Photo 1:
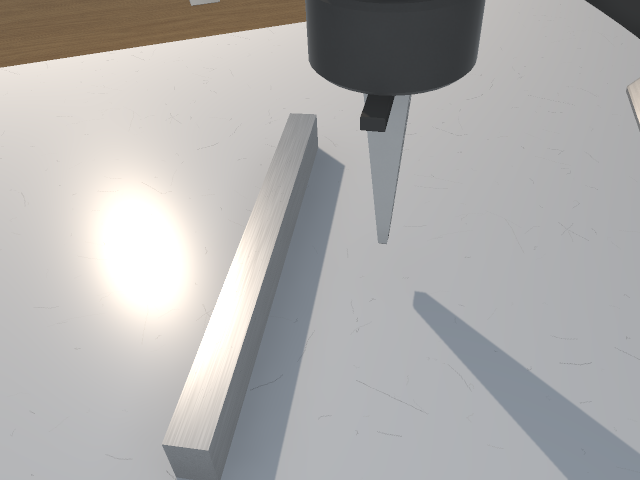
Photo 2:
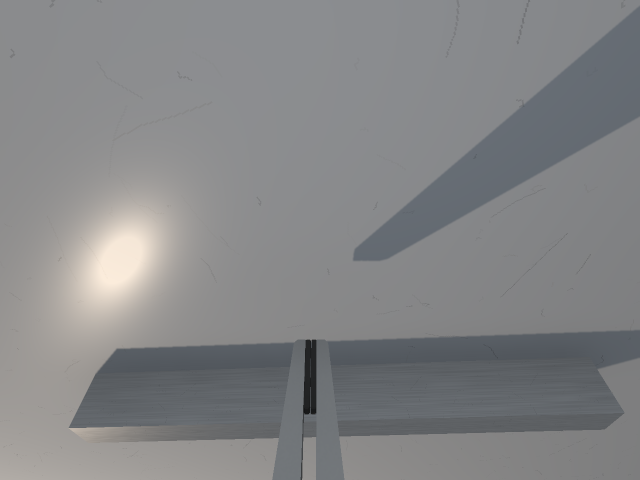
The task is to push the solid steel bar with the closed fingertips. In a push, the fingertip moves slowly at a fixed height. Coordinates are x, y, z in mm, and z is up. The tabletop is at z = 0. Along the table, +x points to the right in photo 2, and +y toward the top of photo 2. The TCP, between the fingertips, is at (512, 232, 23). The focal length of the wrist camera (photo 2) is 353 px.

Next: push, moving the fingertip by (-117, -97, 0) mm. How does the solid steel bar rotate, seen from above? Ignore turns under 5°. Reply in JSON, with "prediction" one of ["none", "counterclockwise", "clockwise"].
{"prediction": "counterclockwise"}

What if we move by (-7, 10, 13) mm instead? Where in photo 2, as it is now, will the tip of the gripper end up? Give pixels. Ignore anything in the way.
(288, 361)
